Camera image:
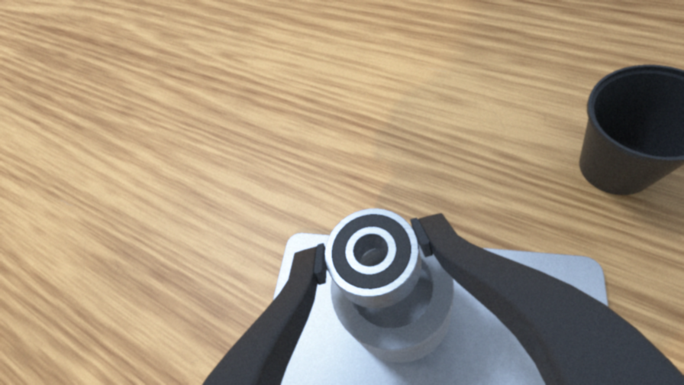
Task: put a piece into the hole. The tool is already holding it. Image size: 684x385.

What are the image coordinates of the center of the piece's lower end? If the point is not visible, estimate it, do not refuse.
(376, 264)

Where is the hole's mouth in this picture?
(390, 284)

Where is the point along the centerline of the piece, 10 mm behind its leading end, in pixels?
(371, 251)

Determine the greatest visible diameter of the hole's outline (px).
84 px

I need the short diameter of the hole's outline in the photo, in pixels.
82 px

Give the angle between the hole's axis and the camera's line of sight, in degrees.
17 deg

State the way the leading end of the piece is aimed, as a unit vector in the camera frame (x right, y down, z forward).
[0.22, 0.52, 0.83]

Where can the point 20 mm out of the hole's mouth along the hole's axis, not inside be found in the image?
(383, 265)

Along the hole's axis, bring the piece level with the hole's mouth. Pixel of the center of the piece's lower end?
(381, 277)

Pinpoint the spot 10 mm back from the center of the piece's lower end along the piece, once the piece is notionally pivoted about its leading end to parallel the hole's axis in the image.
(372, 252)

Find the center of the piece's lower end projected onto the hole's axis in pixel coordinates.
(385, 271)

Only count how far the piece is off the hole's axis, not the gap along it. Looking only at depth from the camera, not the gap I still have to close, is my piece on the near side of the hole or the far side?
It's on the far side.

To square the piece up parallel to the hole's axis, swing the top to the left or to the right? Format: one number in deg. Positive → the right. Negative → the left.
+1

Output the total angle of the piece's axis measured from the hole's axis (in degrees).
3 deg
